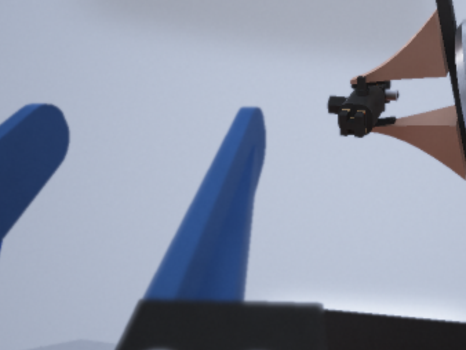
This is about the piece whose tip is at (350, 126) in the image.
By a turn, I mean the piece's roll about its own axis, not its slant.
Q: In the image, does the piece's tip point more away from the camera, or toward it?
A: toward
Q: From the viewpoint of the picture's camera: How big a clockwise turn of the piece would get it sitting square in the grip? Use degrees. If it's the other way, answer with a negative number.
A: -13
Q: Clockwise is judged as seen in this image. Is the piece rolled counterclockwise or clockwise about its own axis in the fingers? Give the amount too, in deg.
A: clockwise, 13°
